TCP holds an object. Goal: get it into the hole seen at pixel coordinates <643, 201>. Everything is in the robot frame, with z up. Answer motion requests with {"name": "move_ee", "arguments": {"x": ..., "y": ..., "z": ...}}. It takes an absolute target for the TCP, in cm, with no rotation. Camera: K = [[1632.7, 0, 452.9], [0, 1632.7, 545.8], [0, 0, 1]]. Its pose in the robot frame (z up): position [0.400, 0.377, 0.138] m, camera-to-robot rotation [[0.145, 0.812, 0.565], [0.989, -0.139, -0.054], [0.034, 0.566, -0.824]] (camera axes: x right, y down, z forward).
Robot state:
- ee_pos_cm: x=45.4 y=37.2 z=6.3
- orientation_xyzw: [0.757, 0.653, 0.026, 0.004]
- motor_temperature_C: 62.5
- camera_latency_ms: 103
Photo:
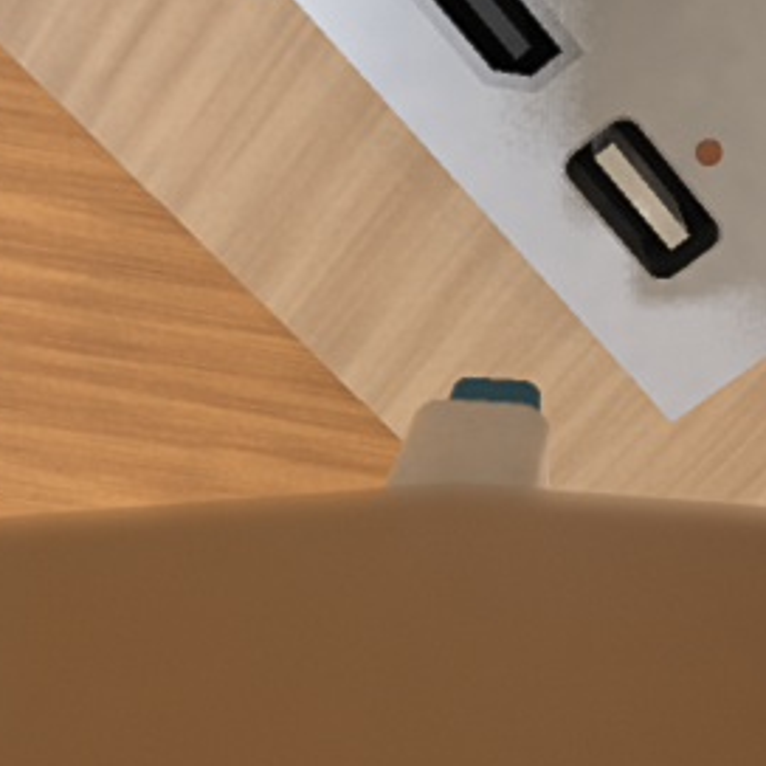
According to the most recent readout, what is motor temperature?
62.5 C
